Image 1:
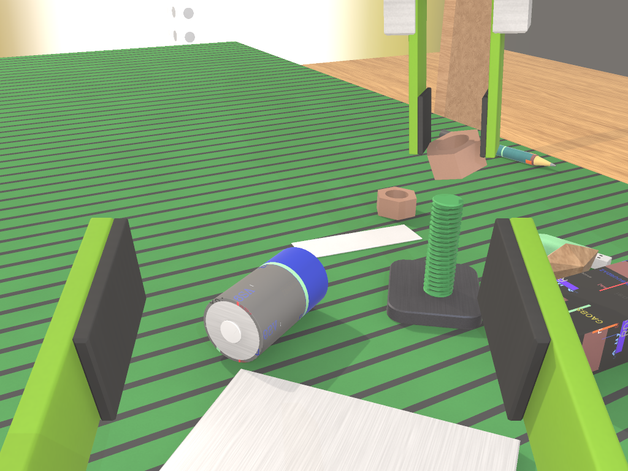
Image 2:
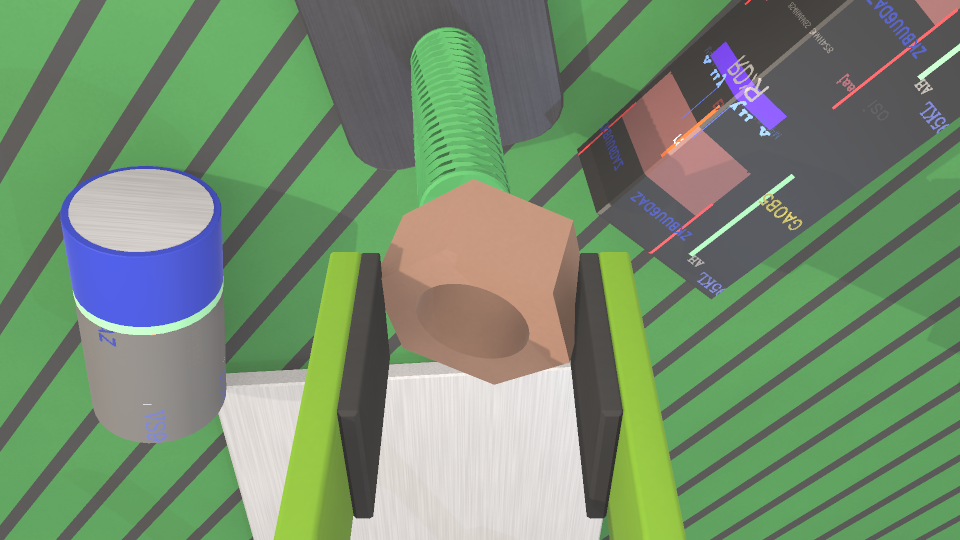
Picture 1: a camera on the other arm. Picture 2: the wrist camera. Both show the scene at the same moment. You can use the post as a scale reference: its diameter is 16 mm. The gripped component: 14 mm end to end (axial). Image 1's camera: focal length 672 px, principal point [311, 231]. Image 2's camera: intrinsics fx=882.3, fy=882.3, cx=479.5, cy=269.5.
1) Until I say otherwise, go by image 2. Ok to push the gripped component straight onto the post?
Not yet. Swing the gripped component's rear end 20.9 degrees right and 6.9 degrees closer to the camera, pivoting on its leading end. Move the gripped component 3.9 mm left and 3.9 mm farther from the camera. Then slide it straight on.
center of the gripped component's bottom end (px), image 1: [459, 166]
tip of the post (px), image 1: [448, 199]
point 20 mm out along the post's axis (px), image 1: [452, 161]
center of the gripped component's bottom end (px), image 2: [496, 251]
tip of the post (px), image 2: [465, 210]
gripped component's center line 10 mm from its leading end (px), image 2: [478, 303]
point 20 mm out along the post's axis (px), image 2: [475, 292]
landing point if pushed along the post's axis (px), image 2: [486, 188]
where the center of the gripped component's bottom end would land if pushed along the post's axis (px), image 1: [456, 197]

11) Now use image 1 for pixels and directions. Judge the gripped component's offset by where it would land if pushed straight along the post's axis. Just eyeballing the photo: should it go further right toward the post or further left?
It should go further left.

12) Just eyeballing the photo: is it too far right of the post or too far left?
It's too far right.

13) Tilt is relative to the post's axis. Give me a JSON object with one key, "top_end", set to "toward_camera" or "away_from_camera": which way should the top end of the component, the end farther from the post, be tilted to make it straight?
{"top_end": "away_from_camera"}
